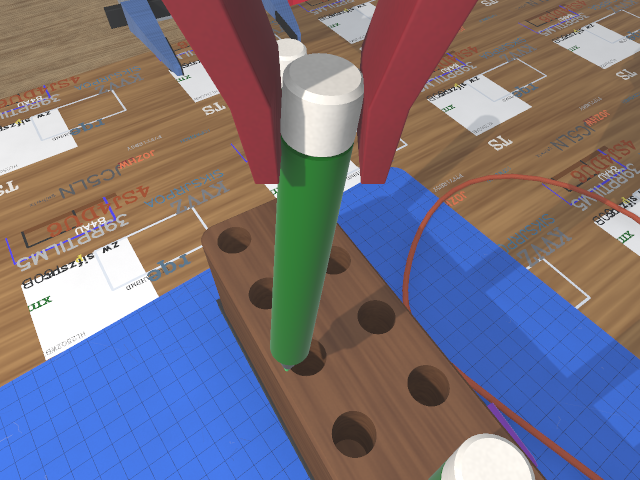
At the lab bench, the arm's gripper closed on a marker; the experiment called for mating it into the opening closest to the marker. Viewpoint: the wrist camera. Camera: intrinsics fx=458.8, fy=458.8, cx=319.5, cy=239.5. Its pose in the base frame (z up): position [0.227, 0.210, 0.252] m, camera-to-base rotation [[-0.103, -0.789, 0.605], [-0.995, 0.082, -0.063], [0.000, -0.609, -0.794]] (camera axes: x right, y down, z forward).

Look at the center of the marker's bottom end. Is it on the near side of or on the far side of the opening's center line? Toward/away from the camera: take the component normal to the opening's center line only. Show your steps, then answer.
Bottom at [286, 369], opening at [306, 356]
Gap along the axis ≈ 4.2 mm
Pushed straight in, it lands at [287, 373]
Its miss has a component of 14.7 px to the near side
Scale that way ≈ 2.4 px/mm
Offset = 14.7 / 2.4 = 6.1 mm
Final answer: near side
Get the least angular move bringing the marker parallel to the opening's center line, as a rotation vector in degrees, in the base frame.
[-6, 1, 0]
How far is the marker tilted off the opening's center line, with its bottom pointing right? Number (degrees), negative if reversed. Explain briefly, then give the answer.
Bottom at [286, 369]
50 mm back along its center line: [295, 307]
If it were straight, that would be at [277, 305]
The difference has a component of 17.5 px right
At about 3.34 px/mm, that's 17.5 / 3.34 = 5.2 mm
Its rear end leans asin(5.2 / 50) = 6° that way, so its bottom points left
Final answer: -6
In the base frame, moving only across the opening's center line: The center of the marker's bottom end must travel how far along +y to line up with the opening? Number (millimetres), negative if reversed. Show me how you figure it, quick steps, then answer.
Move right ≈ 8.2 mm, along [0.02, -1.00, 0.00]
Move to the far side ≈ 6.1 mm, along [1.00, 0.02, 0.00]
y: 8.2 × -1.0 + 6.1 × 0.02 = -8.1 mm
Final answer: -8.1
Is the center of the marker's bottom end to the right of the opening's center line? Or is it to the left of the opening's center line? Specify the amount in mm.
left, 8.2 mm
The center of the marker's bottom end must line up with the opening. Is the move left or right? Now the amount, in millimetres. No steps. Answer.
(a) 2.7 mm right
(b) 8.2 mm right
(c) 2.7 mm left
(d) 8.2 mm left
b
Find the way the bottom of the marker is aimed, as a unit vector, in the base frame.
[0.02, 0.10, -0.99]
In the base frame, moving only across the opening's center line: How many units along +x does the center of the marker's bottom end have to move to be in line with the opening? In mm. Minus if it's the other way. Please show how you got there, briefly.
Move right ≈ 8.2 mm, along [0.02, -1.00, 0.00]
Move to the far side ≈ 6.1 mm, along [1.00, 0.02, 0.00]
x: 8.2 × 0.02 + 6.1 × 1.0 = 6.3 mm
Final answer: 6.3
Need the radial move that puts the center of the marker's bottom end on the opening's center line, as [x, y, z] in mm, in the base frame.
[6.3, -8.0, 0.0]
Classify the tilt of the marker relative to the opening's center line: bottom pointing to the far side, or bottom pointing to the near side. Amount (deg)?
far side, 1 degree
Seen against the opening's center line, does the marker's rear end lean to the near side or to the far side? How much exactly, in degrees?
near side, 1 degree
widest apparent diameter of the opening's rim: 40 px
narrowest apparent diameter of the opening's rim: 38 px
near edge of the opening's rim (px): [308, 376]
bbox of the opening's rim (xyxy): [286, 338, 326, 376]
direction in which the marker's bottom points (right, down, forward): [-0.11, 0.60, 0.79]
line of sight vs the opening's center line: 23 degrees
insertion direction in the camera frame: [0.00, 0.61, 0.79]
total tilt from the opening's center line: 6 degrees
